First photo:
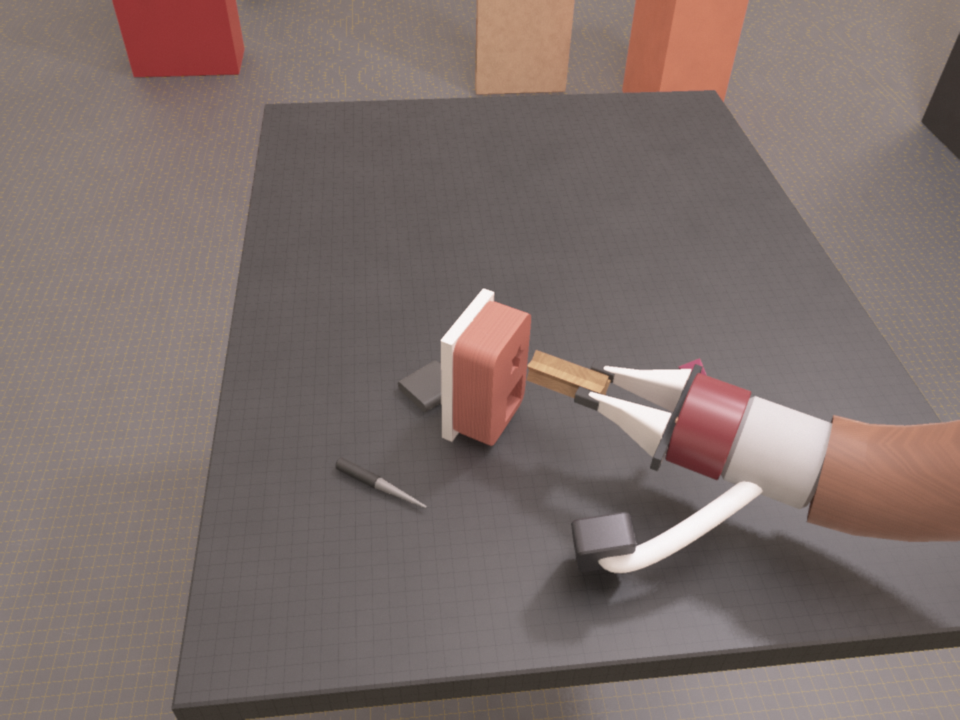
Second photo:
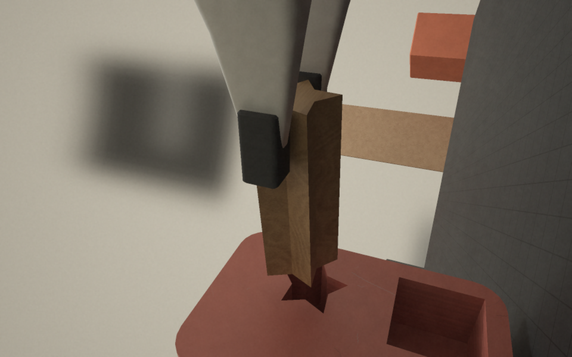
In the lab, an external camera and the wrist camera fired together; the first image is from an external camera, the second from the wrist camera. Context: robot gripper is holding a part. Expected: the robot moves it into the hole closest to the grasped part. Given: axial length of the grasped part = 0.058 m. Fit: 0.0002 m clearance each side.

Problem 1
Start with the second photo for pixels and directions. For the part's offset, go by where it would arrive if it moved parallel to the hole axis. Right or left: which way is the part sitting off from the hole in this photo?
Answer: left

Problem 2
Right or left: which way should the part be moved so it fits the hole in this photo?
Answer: right

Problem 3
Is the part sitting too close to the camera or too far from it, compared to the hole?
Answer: Too close

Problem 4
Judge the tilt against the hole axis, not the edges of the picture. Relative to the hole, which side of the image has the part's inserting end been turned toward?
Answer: Right

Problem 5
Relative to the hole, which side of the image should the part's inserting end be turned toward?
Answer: Left
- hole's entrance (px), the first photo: (517, 359)
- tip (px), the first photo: (532, 364)
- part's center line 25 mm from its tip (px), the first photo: (563, 376)
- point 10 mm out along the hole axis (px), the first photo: (529, 363)
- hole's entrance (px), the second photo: (311, 284)
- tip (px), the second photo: (299, 259)
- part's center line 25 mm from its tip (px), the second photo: (297, 199)
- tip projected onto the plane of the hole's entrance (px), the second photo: (299, 287)
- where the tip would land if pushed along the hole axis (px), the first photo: (515, 358)

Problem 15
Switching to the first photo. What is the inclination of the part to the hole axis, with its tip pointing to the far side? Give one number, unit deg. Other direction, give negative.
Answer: 2
